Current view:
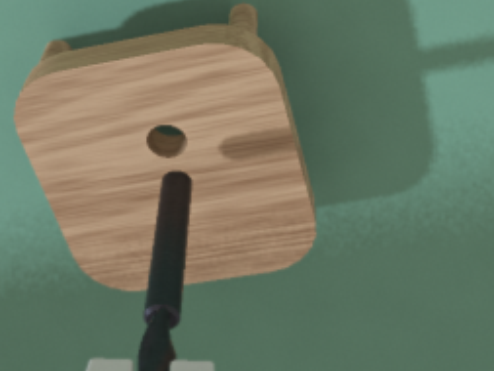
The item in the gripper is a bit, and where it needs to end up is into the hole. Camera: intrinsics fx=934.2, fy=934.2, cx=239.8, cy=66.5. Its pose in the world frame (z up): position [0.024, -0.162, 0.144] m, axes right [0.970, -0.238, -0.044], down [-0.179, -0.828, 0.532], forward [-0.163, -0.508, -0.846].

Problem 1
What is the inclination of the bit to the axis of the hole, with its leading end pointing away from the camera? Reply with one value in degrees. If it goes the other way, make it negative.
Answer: +1

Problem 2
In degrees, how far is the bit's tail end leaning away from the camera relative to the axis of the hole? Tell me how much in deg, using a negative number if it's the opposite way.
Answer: -1
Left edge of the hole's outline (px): [146, 138]

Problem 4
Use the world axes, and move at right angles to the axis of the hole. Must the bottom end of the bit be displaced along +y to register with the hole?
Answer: Yes

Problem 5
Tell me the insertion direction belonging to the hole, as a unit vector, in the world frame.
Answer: [0.00, 0.00, -1.00]
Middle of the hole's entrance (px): [166, 141]
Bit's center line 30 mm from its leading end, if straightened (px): [155, 318]
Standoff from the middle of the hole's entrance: 6 mm
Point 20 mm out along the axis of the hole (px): [152, 220]
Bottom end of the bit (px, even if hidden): [177, 180]

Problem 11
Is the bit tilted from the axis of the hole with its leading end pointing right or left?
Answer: Left

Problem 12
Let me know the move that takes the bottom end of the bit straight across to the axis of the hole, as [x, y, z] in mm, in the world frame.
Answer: [-1.5, 3.7, 0.0]

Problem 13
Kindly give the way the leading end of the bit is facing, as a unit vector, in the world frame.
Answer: [-0.03, -0.01, -1.00]
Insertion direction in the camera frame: [0.04, -0.53, 0.85]
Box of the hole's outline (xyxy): [146, 124, 187, 157]
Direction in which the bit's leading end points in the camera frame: [0.01, -0.52, 0.85]
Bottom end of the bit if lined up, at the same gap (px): [162, 165]
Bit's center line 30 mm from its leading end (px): [162, 315]

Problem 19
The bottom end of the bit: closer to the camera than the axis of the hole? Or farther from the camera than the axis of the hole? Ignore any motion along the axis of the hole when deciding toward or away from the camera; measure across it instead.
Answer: Farther

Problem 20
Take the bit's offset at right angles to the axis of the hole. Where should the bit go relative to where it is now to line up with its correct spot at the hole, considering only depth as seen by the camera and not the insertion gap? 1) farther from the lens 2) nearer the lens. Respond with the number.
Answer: 2

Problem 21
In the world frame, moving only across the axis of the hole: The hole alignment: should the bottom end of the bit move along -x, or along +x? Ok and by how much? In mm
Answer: -x, 1 mm
